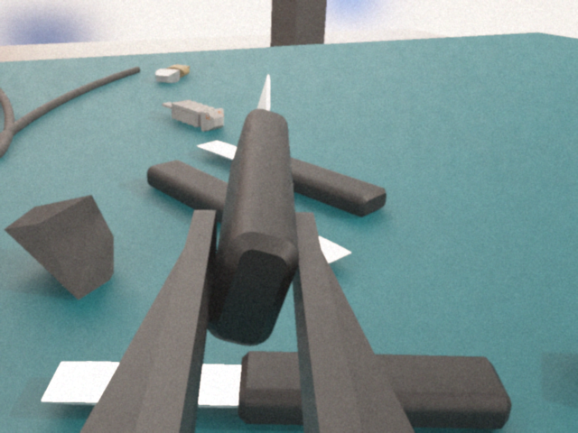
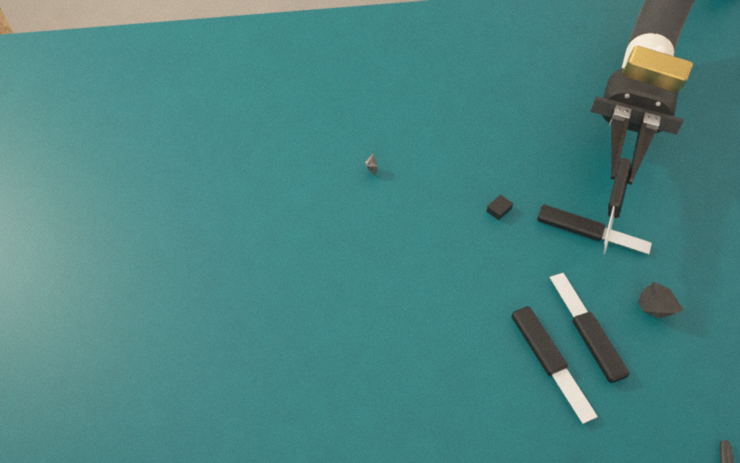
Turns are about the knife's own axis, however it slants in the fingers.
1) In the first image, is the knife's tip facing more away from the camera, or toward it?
away
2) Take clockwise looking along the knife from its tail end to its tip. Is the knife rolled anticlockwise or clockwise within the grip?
clockwise
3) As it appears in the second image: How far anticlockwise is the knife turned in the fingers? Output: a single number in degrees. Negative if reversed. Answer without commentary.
16
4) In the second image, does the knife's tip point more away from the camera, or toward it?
toward
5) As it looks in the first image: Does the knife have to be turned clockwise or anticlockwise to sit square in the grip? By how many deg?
16° anticlockwise
